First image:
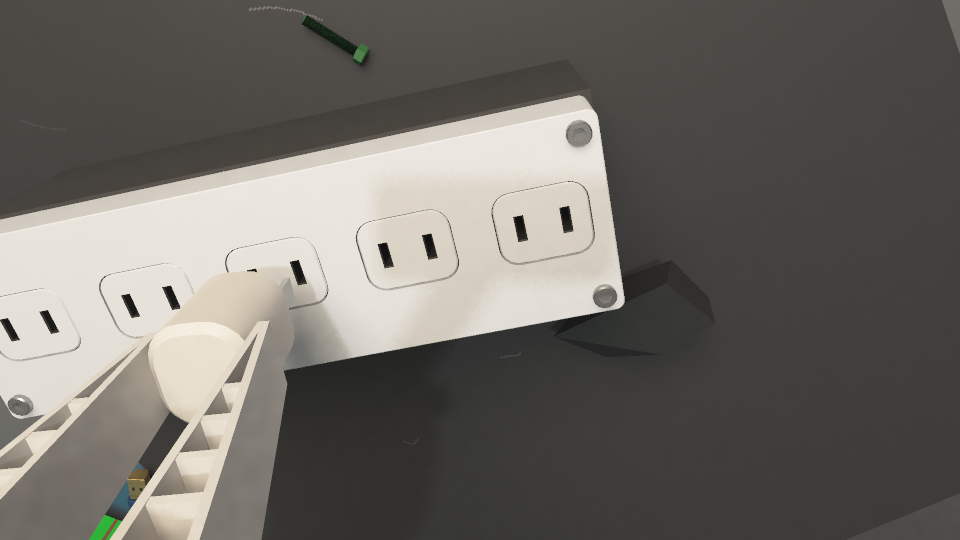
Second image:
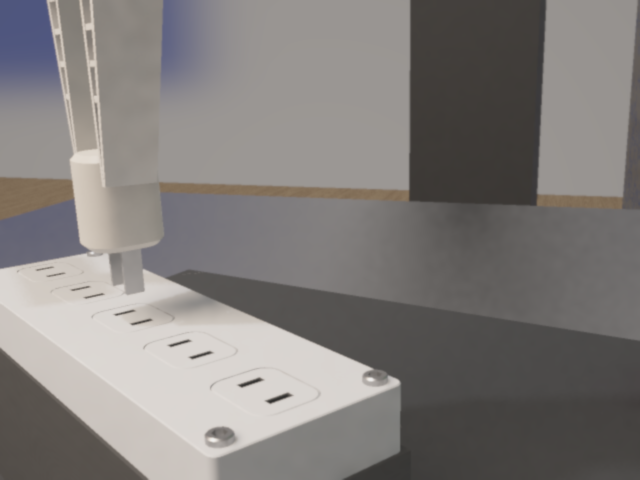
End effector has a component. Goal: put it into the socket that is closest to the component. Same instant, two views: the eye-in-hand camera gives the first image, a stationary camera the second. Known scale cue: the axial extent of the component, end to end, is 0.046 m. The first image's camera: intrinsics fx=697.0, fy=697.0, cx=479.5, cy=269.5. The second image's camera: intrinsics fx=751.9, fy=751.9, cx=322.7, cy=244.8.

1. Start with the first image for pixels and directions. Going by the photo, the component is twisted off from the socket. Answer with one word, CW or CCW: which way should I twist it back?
CCW
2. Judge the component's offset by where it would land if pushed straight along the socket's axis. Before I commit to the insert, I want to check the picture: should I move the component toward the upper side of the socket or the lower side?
Move it toward the lower side in the picture.
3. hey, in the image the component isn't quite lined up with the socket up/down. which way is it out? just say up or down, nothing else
up
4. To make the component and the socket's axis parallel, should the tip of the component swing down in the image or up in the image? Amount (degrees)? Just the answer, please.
up, 1 degree
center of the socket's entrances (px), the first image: (277, 277)
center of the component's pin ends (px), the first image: (267, 290)
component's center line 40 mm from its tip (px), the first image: (212, 366)
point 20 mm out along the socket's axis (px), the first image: (255, 309)
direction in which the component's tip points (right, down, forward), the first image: [0.02, -0.39, 0.92]
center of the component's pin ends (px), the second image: (128, 288)
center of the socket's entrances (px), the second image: (132, 317)
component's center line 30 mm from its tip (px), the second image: (118, 199)
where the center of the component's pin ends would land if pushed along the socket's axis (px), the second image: (130, 317)
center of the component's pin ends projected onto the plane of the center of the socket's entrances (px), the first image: (277, 274)
